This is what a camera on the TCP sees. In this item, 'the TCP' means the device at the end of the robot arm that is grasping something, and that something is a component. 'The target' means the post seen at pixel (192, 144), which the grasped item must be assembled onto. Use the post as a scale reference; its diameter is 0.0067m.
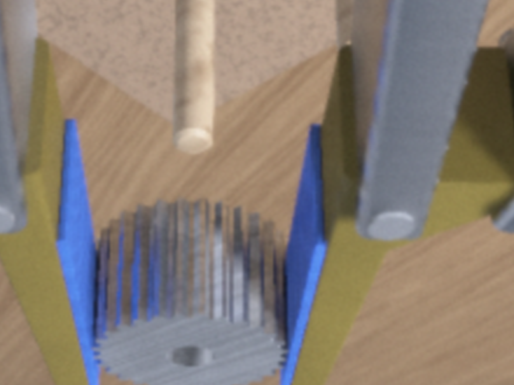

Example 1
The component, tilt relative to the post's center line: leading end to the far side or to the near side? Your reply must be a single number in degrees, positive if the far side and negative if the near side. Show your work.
If it were straight, the component would be seen about 61° from end-on
It's seen about 61° from end-on
Its tail end leans 61 - 61 = 0°
=> 0
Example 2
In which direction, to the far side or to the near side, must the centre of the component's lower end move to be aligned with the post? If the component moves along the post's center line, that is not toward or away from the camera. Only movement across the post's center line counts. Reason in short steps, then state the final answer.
Leading end at [192, 248], post at [192, 144]
Gap along the axis ≈ 26.1 mm
Pushed straight on, it lands at [194, 98]
Its miss has a component of 46.4 px to the near side
Scale that way ≈ 3.82 px/mm
Offset = 46.4 / 3.82 = 12.1 mm
=> Far side
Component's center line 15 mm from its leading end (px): [190, 343]
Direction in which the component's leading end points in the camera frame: [0.01, -0.94, 0.35]
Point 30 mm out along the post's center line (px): [190, 309]
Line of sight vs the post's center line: 55°
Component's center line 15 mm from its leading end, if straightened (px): [190, 343]
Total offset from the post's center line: 12.2 mm
